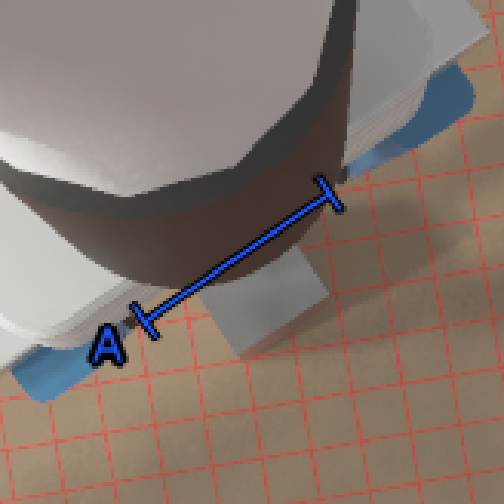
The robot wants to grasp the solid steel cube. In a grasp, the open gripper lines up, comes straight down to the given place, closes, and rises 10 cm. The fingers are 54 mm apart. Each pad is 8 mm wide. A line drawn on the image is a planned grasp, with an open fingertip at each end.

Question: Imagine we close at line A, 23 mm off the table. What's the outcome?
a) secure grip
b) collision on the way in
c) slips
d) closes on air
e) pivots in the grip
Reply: a
